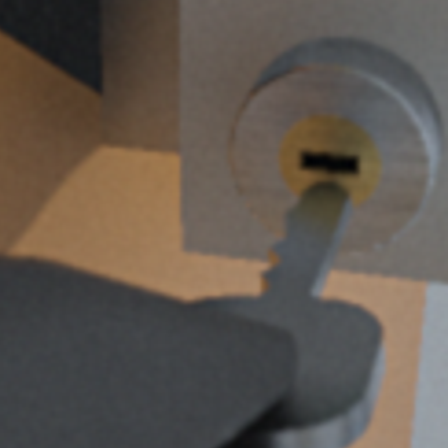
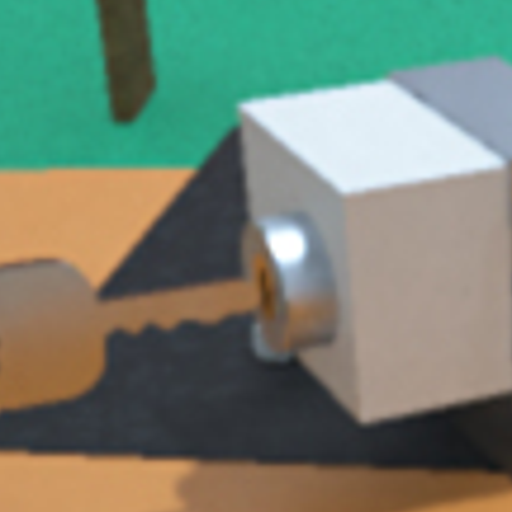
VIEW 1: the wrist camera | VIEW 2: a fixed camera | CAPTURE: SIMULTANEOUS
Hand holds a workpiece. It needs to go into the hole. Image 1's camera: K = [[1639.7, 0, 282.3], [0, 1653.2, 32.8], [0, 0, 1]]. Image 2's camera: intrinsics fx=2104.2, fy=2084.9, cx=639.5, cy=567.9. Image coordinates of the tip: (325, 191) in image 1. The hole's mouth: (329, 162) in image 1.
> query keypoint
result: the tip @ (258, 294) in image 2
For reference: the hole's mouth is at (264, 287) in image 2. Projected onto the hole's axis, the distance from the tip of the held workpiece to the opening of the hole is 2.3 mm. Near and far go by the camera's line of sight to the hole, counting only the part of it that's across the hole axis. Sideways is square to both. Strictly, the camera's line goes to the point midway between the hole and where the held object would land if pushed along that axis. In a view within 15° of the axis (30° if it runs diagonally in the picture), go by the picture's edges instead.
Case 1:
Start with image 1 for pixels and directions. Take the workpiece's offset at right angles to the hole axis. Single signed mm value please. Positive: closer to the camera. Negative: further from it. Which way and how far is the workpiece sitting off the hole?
-2.8
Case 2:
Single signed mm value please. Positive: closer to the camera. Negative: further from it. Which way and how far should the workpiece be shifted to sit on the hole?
2.8
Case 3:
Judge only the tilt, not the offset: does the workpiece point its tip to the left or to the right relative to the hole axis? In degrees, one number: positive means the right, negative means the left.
0
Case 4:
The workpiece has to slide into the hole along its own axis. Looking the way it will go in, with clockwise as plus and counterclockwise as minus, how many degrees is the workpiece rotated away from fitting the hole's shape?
-6°
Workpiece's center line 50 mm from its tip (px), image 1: (239, 399)
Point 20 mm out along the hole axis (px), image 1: (298, 234)
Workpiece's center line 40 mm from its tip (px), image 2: (55, 328)
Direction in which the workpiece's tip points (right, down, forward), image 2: [0.90, -0.22, 0.39]
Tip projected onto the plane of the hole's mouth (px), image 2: (269, 292)
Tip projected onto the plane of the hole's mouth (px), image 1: (329, 183)
